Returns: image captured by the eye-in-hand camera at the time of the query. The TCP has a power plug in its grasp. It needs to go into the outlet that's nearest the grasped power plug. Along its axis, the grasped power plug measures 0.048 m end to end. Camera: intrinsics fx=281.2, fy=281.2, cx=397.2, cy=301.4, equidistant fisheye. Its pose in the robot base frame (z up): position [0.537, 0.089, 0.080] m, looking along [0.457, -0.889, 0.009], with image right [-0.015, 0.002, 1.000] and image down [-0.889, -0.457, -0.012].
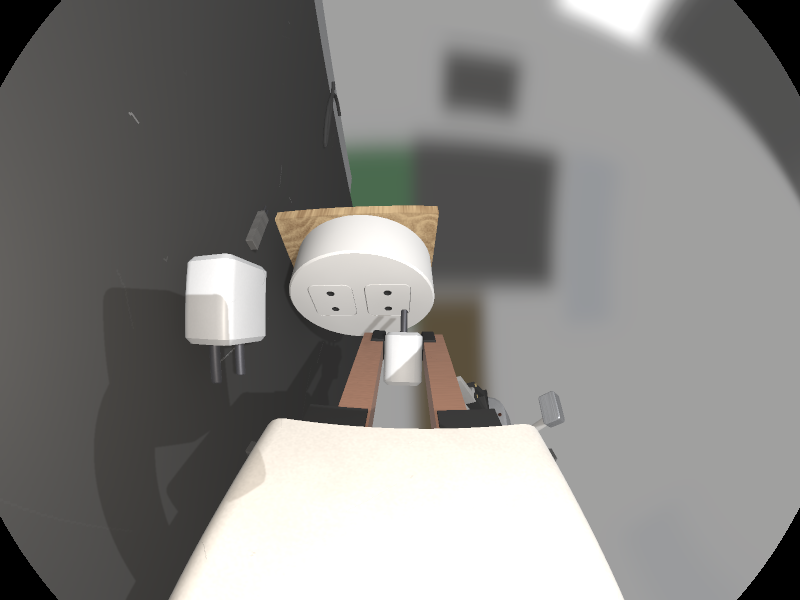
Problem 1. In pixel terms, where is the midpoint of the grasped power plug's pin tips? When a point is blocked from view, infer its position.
(404, 312)
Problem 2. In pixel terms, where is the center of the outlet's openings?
(388, 301)
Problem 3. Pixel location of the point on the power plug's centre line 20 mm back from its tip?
(403, 342)
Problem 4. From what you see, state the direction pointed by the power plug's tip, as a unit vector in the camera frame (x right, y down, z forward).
[0.03, -0.97, 0.24]
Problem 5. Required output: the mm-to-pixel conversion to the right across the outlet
1.5
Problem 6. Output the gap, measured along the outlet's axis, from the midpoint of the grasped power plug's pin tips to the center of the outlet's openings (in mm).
9.0
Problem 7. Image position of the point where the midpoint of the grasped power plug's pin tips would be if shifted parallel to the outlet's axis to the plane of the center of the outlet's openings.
(403, 301)
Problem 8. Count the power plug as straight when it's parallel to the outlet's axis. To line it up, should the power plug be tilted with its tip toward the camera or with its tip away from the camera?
Tilt it 21° with its tip away from the camera.
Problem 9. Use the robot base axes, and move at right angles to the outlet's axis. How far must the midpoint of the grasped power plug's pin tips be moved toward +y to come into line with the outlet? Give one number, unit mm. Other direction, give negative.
1.3
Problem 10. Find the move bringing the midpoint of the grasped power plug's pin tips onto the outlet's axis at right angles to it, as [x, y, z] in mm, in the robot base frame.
[0.2, 1.3, -10.8]
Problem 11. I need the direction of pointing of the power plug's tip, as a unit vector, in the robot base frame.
[0.97, 0.23, 0.04]
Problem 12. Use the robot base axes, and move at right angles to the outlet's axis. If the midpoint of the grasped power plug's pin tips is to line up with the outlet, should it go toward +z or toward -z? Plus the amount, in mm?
10.8 mm -z
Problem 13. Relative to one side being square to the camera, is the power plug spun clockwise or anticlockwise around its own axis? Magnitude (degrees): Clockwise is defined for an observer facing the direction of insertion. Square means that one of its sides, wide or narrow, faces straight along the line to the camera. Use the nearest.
1 deg clockwise
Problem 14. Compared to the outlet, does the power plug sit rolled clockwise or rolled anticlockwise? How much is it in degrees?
0 deg
